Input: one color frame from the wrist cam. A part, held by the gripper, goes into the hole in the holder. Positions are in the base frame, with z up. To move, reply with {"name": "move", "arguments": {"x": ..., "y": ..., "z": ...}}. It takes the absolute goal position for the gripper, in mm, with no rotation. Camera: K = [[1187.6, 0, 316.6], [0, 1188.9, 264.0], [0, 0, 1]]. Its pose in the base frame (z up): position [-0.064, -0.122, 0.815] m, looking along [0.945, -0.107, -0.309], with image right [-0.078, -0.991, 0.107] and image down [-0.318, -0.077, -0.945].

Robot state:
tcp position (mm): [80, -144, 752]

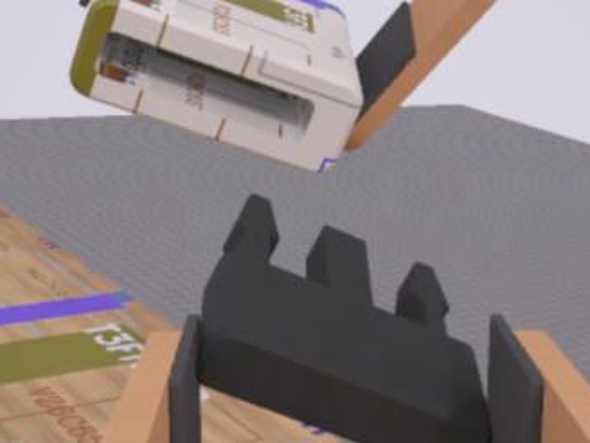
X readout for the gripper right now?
80

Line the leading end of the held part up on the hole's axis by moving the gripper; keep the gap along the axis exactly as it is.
{"name": "move", "arguments": {"x": 77, "y": -122, "z": 766}}
